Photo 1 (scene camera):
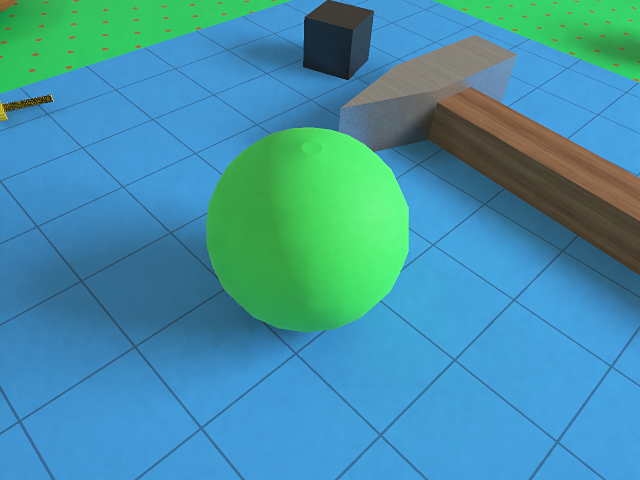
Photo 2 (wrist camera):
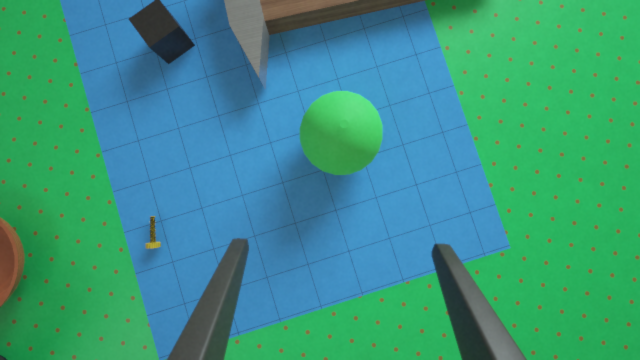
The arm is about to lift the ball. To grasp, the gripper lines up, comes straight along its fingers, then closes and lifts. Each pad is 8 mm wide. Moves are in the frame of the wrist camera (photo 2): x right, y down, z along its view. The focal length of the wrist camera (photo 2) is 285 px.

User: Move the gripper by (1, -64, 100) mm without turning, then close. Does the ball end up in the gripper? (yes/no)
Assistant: yes
